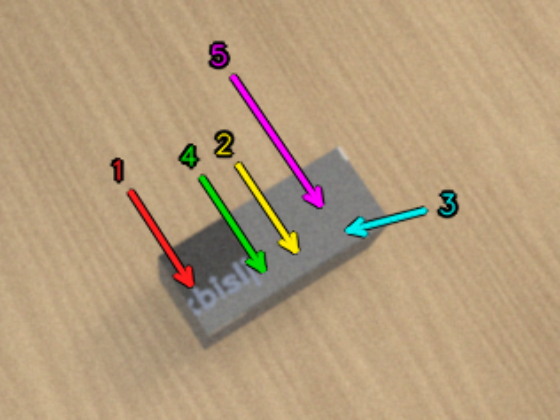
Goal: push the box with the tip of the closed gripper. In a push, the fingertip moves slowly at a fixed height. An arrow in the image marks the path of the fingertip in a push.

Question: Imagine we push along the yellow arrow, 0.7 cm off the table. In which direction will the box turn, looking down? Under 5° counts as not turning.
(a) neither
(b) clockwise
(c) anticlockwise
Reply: b
